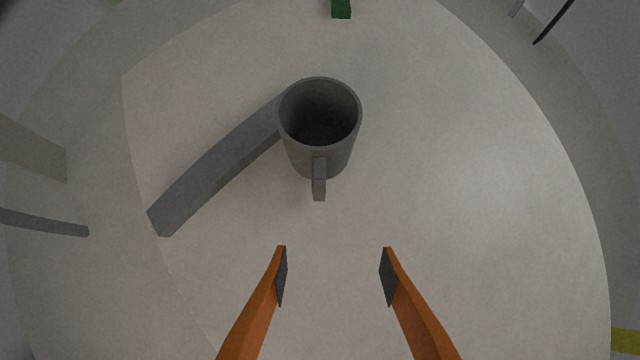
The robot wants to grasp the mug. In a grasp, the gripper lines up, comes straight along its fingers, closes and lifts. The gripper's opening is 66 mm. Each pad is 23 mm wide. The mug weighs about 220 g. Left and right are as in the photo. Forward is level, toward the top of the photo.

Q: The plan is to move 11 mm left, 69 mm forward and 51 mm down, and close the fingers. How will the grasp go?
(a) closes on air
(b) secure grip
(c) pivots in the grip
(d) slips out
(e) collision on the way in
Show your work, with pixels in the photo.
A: Open fingertips: [285, 180] and [353, 182]
Their height above the table: 48 mm
Way in: clear.
The fingers overlap it by 35 mm from their tips.
Width at the pads: 11 mm
Once gripped, the pads press on it head-on.
Weight: about 220 g
Center of mass: [319, 141]
The pads can hold that.
Answer: b
